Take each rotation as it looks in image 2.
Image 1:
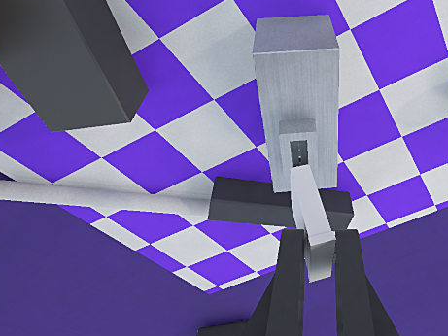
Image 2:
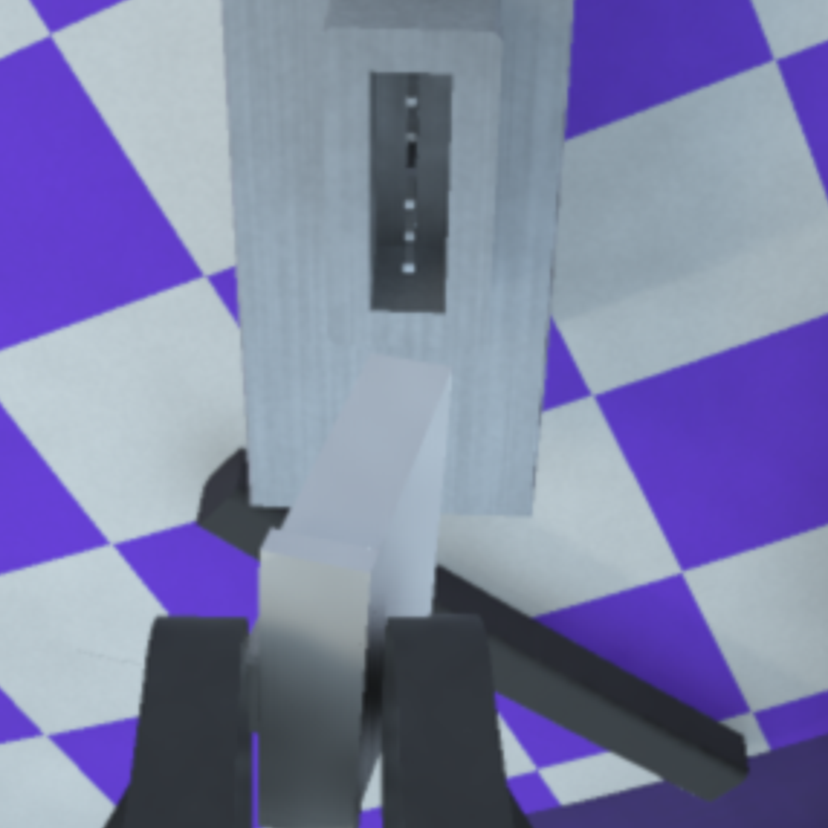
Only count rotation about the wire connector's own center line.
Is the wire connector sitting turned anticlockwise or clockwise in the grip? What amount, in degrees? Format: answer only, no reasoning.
1.6° clockwise
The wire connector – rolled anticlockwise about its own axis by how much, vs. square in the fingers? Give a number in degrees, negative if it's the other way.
-1.6
